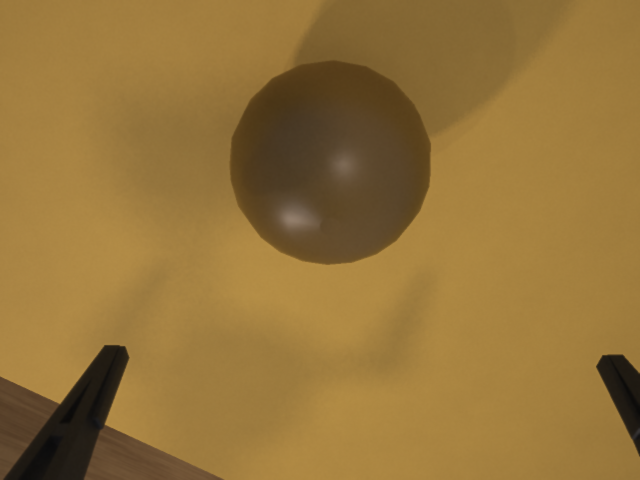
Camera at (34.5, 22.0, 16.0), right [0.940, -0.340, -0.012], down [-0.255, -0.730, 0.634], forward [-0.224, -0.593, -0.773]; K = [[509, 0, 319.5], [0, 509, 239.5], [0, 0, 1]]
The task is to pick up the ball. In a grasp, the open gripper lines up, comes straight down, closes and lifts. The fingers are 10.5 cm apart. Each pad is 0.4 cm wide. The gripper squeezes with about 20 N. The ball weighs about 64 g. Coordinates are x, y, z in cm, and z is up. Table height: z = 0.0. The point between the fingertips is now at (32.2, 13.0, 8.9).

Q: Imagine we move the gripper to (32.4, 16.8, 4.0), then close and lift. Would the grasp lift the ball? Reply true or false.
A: false

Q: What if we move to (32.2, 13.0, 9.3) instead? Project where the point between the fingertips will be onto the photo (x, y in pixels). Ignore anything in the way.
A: (364, 372)

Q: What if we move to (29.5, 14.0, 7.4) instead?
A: (243, 307)
